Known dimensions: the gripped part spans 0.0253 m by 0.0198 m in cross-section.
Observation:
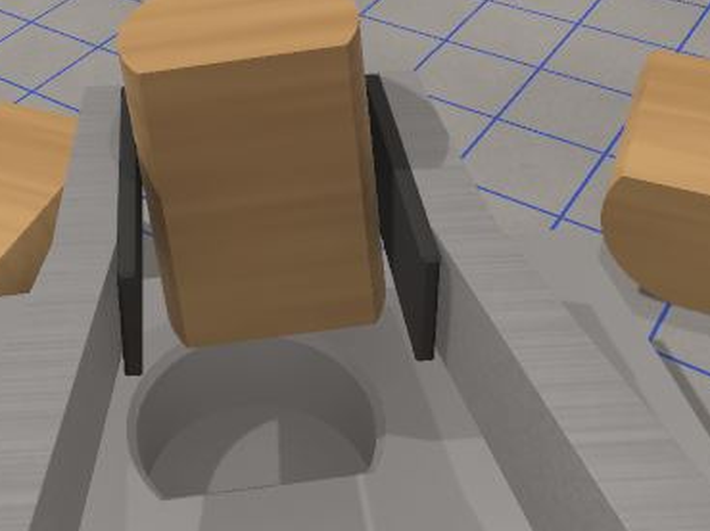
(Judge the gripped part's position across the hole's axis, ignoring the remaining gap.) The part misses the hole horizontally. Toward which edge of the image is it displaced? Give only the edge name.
right
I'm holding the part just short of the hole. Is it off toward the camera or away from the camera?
It's off away from the camera.
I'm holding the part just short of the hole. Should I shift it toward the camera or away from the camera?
I should shift it toward the camera.
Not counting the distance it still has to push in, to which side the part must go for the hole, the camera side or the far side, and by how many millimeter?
To the camera side, 9.7 mm.
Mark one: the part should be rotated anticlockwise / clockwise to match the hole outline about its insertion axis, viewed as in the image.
anticlockwise
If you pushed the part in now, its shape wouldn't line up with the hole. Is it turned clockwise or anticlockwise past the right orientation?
It's turned clockwise past it.
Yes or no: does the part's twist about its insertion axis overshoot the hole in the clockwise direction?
Yes
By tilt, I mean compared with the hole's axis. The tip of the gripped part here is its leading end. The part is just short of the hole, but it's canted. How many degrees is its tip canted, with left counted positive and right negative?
-4°
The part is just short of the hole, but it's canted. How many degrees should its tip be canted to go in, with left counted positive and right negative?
+4°
